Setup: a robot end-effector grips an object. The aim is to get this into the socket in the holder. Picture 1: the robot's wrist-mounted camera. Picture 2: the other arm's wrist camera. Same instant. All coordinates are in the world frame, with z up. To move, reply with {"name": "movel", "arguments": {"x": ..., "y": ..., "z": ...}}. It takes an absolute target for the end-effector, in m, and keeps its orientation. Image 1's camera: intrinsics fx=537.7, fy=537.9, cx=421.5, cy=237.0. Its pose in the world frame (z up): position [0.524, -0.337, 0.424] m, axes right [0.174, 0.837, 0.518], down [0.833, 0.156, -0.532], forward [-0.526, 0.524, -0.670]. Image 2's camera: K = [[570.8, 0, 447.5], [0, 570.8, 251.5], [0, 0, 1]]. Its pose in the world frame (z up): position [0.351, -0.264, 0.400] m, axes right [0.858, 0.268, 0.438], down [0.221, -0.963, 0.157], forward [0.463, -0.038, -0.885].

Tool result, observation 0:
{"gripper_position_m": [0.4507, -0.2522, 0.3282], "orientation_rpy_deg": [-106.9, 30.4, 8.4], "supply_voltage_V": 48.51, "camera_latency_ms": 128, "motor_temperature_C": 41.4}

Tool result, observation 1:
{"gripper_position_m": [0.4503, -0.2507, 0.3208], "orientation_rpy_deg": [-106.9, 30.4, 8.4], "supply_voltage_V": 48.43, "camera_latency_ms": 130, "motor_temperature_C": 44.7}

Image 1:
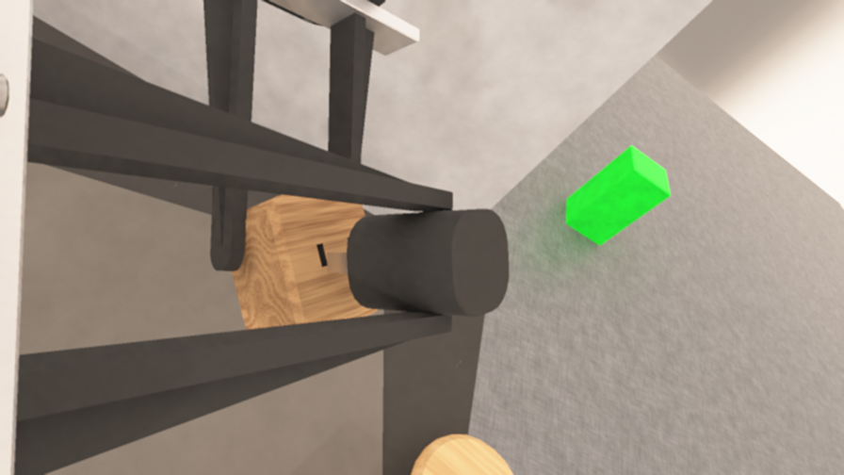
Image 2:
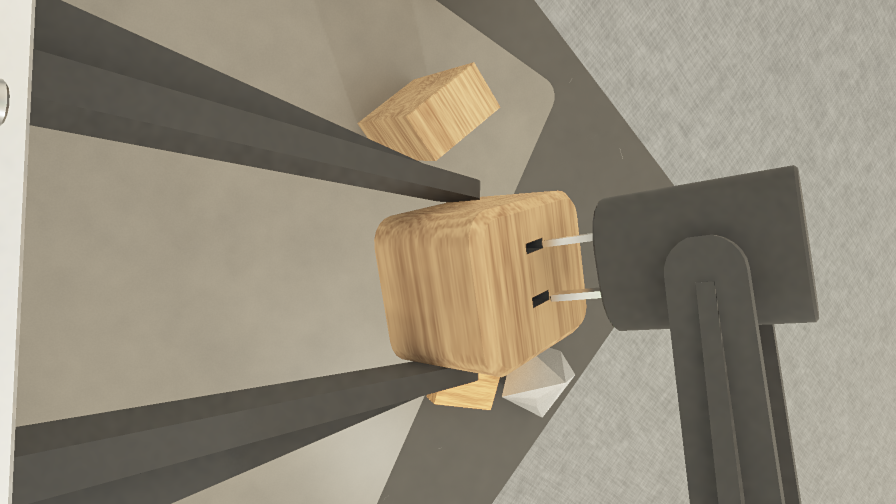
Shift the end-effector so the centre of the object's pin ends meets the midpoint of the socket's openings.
{"name": "movel", "arguments": {"x": 0.4471, "y": -0.2521, "z": 0.3207}}
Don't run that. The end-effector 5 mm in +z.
{"name": "movel", "arguments": {"x": 0.4503, "y": -0.2507, "z": 0.3258}}
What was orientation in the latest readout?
[-106.9, 30.4, 8.4]
